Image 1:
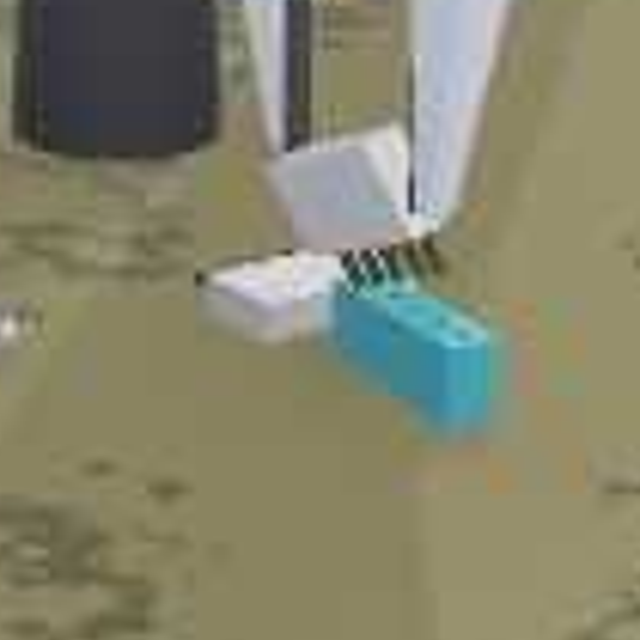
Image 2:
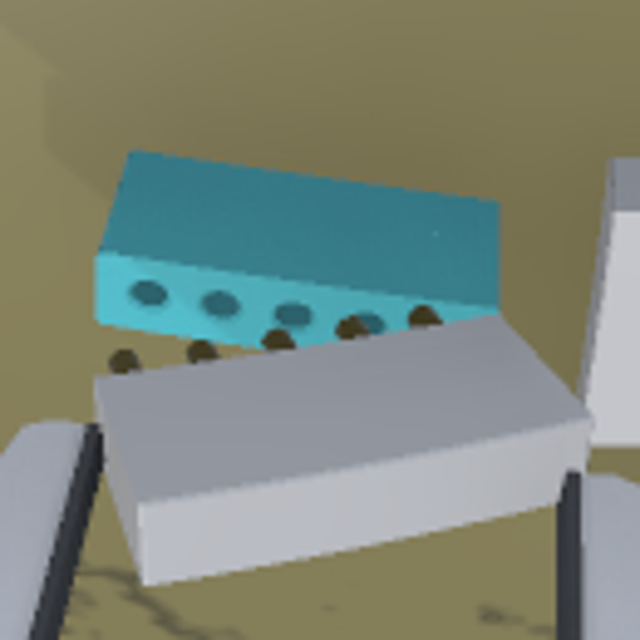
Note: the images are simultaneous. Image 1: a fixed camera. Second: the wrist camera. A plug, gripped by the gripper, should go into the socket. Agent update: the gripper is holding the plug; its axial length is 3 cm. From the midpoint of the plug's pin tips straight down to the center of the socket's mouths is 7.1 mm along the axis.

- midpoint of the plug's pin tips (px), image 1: (400, 279)
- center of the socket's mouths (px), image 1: (413, 307)
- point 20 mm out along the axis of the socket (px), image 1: (415, 213)
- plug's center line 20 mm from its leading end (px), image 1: (353, 191)
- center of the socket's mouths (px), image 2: (293, 318)
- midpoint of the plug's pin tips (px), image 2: (276, 340)
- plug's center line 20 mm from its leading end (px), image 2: (339, 444)
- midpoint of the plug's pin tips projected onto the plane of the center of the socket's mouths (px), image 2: (284, 291)
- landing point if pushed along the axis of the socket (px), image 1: (400, 313)
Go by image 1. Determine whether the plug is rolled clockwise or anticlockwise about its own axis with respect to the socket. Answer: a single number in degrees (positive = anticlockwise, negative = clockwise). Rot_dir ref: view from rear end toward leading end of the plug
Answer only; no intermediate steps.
4
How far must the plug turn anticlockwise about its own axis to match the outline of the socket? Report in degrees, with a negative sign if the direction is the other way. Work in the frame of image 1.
-4
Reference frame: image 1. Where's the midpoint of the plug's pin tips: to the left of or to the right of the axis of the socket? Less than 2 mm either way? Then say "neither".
left
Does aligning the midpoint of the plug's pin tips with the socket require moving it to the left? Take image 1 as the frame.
no
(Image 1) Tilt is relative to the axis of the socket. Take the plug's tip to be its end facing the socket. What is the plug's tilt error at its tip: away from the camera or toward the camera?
The tip is off by 8° toward the camera.
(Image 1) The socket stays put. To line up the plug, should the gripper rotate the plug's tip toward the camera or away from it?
Rotate the tip 8° away from the camera.
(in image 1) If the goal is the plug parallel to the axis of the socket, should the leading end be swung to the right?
no
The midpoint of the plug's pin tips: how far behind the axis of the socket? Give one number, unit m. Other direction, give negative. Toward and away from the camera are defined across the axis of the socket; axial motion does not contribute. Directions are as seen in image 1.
-0.003
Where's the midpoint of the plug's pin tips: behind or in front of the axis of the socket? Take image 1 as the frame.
in front
